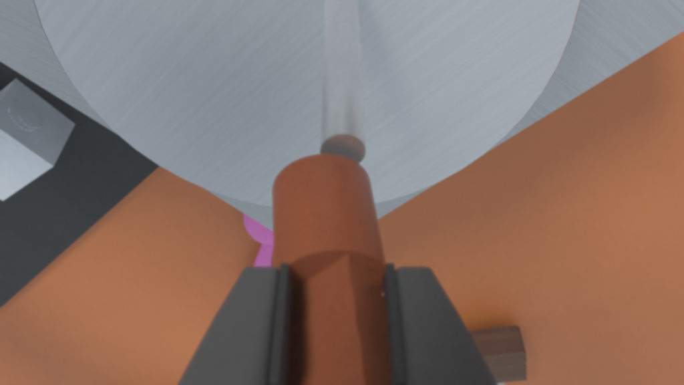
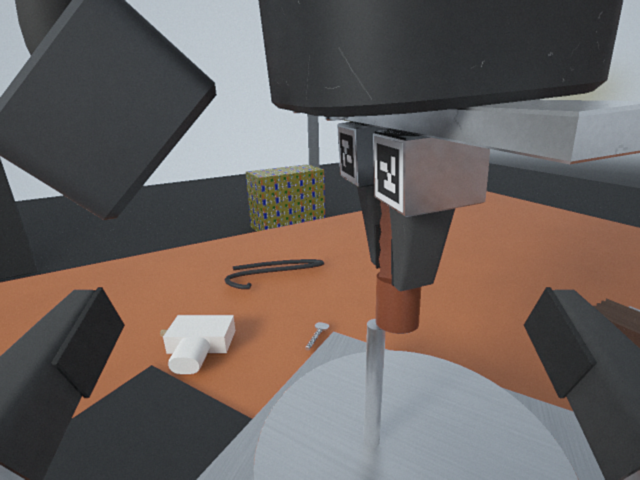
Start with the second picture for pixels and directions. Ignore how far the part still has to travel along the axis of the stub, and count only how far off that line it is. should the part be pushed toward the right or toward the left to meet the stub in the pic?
toward the left
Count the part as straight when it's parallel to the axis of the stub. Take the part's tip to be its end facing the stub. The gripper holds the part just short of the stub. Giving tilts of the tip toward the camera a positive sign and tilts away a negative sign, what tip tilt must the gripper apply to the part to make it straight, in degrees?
-5.6°
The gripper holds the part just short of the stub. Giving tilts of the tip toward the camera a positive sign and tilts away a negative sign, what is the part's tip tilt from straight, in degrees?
+5.6°
